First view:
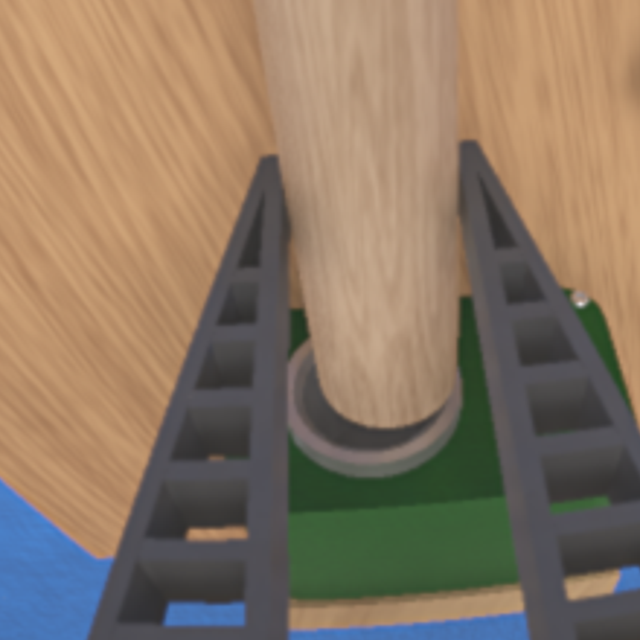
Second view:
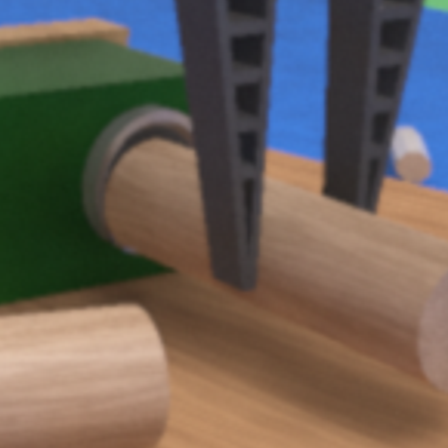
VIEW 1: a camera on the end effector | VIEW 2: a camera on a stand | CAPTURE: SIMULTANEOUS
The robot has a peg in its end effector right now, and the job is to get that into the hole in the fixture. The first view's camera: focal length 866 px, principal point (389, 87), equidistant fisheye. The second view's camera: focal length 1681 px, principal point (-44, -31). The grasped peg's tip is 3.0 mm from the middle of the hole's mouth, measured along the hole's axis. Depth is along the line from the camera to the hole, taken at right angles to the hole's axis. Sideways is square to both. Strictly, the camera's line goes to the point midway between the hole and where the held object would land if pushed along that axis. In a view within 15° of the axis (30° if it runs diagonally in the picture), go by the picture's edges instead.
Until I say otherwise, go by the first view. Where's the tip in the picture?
(387, 369)

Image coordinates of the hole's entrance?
(370, 386)

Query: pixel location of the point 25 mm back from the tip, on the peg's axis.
(381, 299)

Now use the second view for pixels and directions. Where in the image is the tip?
(150, 195)

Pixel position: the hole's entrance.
(155, 182)

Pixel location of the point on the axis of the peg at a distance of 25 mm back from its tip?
(209, 219)

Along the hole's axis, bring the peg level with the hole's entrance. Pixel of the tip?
(143, 192)

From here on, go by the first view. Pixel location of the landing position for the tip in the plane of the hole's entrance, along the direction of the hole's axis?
(388, 377)

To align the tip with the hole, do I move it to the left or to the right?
left

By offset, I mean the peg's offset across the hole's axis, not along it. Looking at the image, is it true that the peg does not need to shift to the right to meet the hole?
Yes

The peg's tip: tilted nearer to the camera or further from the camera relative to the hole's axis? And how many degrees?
0 degrees

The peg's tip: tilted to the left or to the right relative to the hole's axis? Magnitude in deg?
0 degrees

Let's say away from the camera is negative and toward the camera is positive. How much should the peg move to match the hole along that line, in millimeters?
+2.2 mm

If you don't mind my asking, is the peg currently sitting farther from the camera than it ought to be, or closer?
farther
